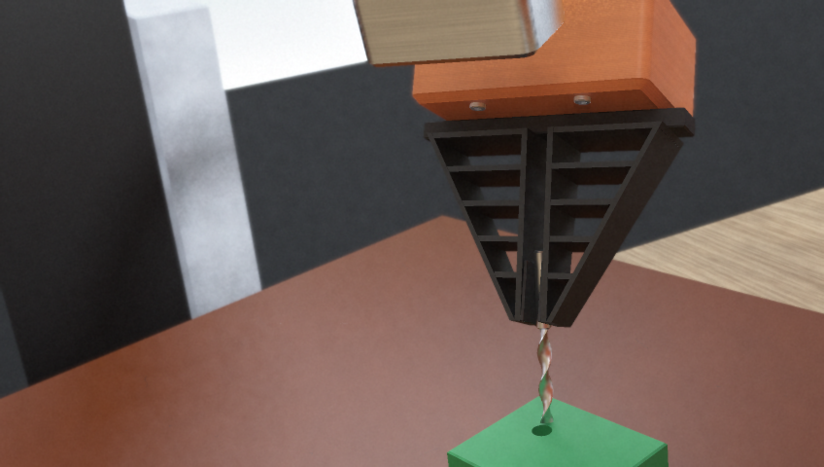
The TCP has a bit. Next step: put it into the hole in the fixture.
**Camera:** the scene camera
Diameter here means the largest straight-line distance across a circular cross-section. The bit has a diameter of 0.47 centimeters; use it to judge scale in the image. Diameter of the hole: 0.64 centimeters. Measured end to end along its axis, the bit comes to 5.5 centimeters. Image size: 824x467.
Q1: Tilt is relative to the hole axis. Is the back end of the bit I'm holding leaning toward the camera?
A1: No.
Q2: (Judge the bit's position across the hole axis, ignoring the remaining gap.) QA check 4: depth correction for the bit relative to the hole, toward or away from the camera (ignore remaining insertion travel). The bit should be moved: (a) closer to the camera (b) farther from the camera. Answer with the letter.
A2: a
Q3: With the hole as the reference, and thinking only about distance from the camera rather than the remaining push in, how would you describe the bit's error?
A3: Further from the camera than the target
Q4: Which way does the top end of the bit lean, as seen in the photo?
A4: Right
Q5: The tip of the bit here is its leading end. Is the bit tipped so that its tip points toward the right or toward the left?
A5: Its tip points toward the left.
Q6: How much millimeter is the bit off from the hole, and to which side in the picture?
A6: 1.8 mm to the right
